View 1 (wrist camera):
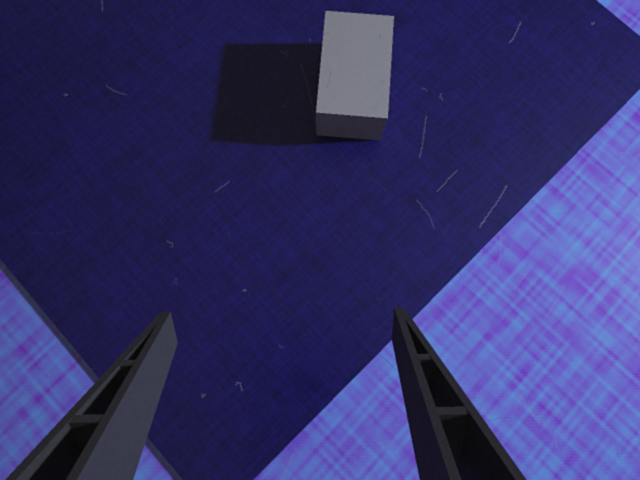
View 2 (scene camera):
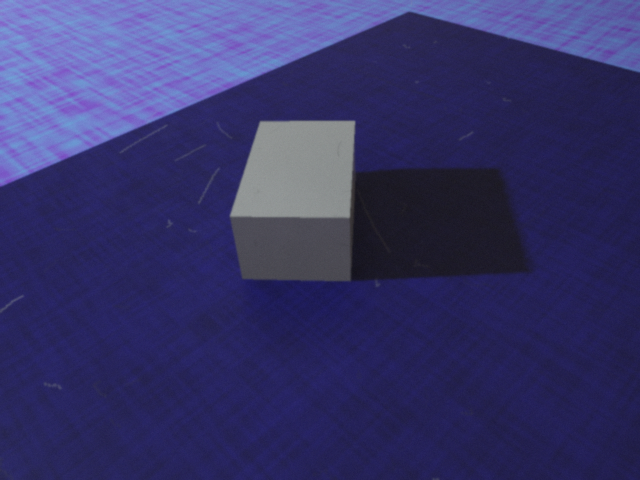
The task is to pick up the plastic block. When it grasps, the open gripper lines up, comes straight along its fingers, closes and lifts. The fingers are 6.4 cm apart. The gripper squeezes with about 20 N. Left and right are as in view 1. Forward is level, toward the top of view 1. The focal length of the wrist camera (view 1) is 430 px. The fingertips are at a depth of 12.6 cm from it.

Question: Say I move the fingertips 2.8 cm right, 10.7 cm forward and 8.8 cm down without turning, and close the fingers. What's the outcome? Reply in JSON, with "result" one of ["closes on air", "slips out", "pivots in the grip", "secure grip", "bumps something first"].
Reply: {"result": "secure grip"}

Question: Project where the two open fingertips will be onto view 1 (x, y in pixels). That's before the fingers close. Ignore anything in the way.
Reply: (291, 123) and (409, 121)

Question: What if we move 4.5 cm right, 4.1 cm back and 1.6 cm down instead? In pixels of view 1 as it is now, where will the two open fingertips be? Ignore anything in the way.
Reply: (325, 460) and (529, 455)

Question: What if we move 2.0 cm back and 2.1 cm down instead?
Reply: (191, 388) and (384, 384)
